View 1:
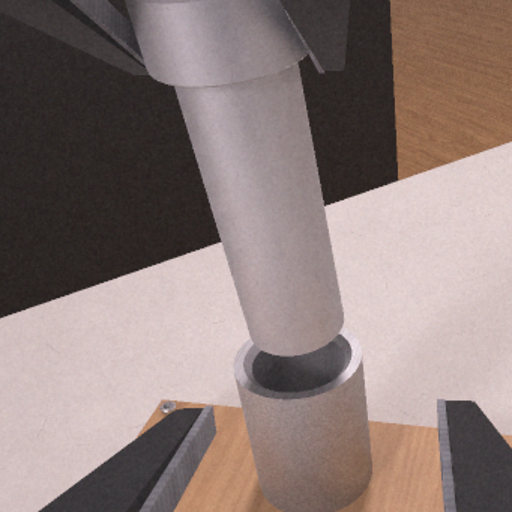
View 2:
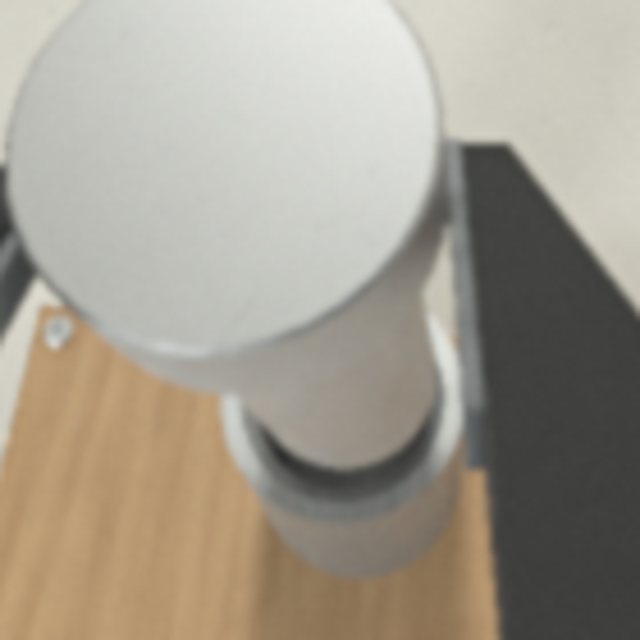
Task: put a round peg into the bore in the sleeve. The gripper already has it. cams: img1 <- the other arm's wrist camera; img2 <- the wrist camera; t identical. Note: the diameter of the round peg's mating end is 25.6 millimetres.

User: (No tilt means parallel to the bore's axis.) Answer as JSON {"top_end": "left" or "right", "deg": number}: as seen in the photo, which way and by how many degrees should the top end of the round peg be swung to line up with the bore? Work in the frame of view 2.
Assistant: {"top_end": "right", "deg": 3}
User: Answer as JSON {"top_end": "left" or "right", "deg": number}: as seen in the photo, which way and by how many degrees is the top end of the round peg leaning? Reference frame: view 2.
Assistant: {"top_end": "left", "deg": 3}
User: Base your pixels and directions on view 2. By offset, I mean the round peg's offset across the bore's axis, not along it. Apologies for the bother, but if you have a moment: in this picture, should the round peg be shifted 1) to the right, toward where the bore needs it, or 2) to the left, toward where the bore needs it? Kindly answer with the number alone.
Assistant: 2
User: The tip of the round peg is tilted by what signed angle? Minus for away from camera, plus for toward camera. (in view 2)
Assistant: -5°
